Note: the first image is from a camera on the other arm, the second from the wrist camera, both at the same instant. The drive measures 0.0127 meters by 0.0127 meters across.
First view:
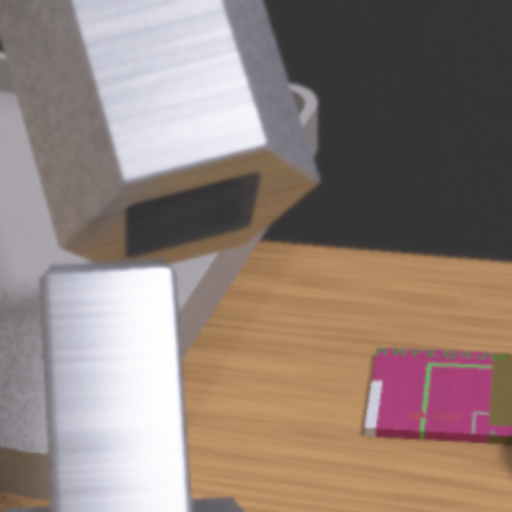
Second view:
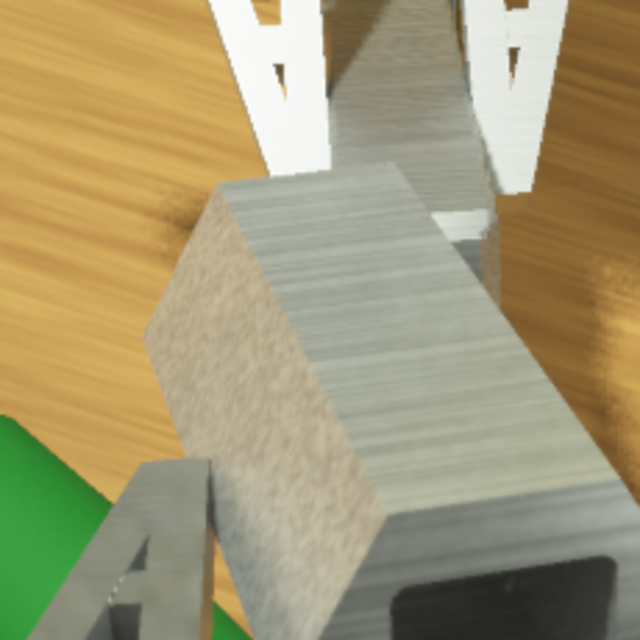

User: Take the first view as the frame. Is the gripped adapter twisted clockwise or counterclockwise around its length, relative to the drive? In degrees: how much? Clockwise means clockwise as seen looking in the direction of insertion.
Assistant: clockwise, 1°
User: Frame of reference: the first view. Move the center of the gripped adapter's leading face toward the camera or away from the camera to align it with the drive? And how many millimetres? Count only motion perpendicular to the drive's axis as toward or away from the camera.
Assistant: away, 1.4 mm
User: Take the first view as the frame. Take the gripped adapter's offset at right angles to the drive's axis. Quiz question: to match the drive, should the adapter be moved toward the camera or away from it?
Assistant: Away from it
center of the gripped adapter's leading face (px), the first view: (190, 216)
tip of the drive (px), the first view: (106, 280)
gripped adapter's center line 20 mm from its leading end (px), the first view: (135, 33)
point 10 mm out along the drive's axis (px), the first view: (100, 184)
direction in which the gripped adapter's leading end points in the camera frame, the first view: [0.26, 0.95, -0.19]
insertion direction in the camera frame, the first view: [0.05, 0.98, -0.20]
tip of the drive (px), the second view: (420, 299)
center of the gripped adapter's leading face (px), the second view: (311, 312)
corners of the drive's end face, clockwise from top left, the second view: (348, 240), (486, 231), (490, 355), (356, 364)
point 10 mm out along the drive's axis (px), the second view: (428, 356)
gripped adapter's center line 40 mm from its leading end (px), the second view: (458, 583)
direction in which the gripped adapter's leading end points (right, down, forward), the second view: [-0.24, -0.50, 0.83]
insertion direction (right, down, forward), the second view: [-0.04, -0.52, 0.85]
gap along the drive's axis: 5.3 mm
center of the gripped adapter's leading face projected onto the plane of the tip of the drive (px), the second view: (310, 282)
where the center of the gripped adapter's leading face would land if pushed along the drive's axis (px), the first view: (194, 268)
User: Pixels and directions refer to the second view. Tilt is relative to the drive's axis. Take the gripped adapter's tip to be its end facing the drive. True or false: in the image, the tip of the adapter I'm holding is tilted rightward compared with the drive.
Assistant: False
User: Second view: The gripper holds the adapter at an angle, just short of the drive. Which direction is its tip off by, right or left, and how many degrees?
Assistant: Left, 12 degrees
